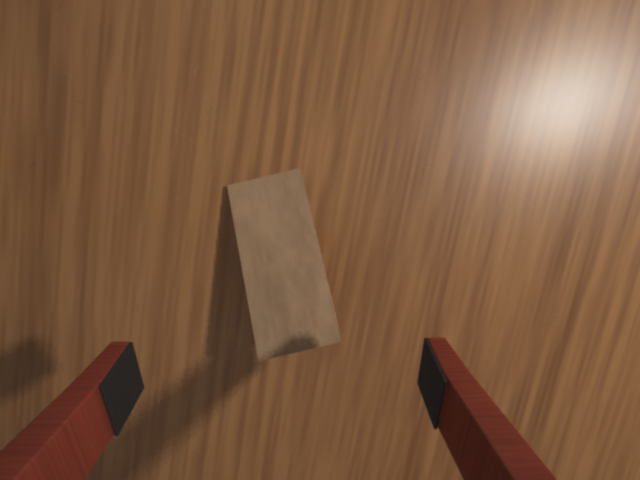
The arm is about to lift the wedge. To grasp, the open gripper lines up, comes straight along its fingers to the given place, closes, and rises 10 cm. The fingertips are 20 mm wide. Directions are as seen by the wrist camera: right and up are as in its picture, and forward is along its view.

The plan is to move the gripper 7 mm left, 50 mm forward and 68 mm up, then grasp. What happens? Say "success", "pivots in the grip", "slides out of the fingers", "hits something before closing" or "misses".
misses

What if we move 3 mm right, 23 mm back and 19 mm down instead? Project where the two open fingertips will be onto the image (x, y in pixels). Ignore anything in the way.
(107, 463) and (454, 455)

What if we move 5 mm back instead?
(131, 370) and (424, 365)
